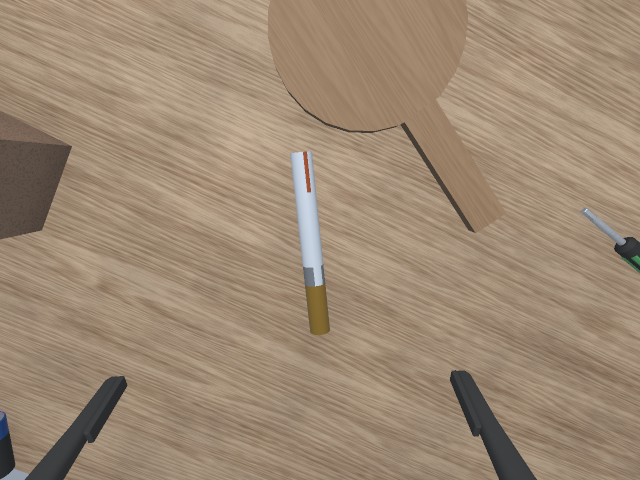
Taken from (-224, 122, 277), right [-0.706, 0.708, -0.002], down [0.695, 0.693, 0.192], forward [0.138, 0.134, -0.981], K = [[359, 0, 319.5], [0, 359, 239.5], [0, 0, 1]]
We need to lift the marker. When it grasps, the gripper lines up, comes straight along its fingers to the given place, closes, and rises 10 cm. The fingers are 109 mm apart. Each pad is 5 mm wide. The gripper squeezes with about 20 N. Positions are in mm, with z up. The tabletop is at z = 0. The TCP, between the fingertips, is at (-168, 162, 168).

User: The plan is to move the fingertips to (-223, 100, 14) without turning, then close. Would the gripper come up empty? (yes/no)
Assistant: yes
